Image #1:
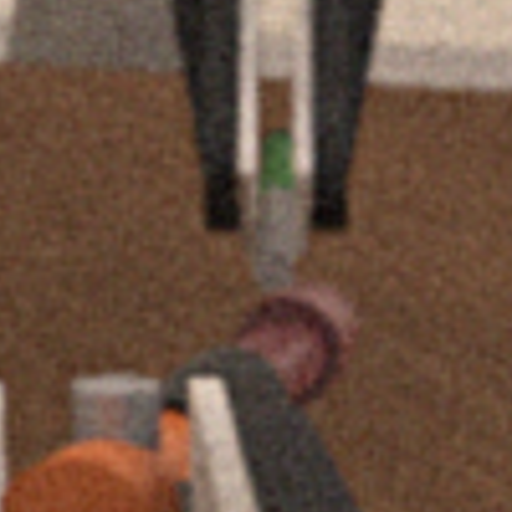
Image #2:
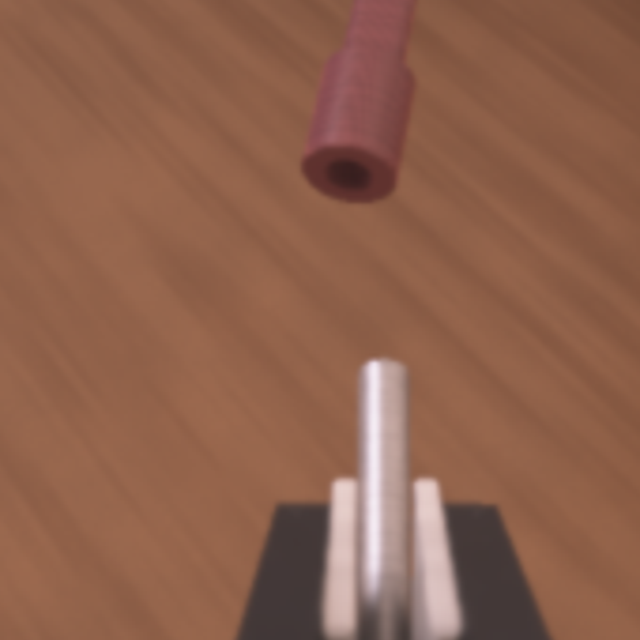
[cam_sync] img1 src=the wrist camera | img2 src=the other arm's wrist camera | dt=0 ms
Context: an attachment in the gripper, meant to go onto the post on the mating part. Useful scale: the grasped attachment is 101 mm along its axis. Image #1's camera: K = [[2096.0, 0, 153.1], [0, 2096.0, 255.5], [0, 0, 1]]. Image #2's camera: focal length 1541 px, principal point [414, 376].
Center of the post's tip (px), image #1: [273, 271]
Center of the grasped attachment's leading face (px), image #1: [308, 333]
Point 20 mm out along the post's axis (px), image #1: [272, 300]
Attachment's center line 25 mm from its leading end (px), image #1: [270, 367]
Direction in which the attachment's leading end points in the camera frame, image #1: [0.22, -0.10, 0.97]
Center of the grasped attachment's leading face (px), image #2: [349, 175]
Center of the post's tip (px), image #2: [383, 374]
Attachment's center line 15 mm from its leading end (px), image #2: [369, 78]
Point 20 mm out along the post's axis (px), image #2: [383, 226]
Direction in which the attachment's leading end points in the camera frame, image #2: [-0.15, 0.86, -0.49]
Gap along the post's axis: 29.1 mm
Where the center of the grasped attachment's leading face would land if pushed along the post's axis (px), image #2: [346, 384]
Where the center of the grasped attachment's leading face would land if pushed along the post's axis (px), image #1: [306, 287]
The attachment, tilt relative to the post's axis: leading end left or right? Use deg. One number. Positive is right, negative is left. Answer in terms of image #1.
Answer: 9.2
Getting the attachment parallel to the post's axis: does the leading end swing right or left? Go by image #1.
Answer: Left
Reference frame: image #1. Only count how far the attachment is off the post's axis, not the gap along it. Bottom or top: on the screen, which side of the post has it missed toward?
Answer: bottom
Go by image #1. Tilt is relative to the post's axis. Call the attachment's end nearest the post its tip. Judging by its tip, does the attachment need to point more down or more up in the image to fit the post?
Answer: up
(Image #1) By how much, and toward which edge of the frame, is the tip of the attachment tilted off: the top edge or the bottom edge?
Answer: 3.2° toward the bottom edge
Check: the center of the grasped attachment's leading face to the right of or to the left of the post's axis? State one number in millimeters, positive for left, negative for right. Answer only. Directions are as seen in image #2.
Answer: 4.0
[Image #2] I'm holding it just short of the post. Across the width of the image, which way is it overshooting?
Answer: To the left.
